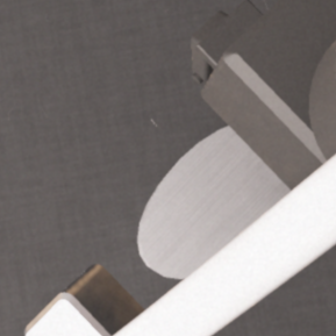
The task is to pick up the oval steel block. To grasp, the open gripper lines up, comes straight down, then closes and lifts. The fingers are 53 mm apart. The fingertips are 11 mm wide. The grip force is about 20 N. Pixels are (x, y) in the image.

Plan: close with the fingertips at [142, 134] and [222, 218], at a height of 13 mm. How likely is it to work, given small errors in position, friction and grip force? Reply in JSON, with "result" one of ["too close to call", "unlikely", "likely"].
{"result": "unlikely"}
